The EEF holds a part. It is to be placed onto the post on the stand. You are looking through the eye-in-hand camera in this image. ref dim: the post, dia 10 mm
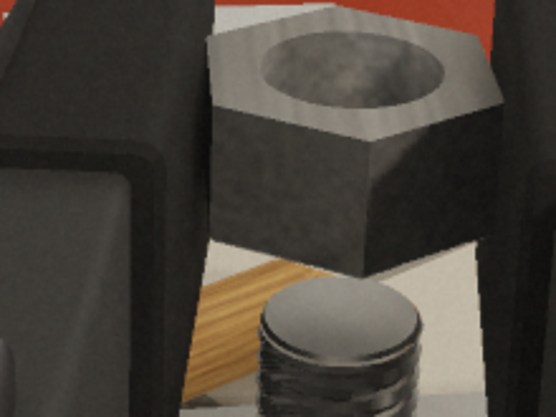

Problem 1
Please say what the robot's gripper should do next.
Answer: It's lined up and straight, so guide it straight on.
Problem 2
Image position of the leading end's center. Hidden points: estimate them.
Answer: (345, 201)
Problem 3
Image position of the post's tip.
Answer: (341, 314)
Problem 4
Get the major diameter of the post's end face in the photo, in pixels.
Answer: 161 px
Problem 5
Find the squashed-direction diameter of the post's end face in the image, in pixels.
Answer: 84 px
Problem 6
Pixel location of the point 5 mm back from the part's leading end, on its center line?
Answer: (349, 124)
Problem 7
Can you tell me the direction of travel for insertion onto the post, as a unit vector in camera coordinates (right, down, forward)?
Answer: [-0.07, 0.93, 0.37]
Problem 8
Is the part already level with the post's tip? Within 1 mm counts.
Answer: no
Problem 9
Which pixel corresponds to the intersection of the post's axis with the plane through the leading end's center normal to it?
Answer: (346, 201)
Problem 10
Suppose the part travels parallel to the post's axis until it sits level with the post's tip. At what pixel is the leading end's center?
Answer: (339, 314)
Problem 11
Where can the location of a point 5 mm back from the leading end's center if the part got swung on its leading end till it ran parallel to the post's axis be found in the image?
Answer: (349, 124)
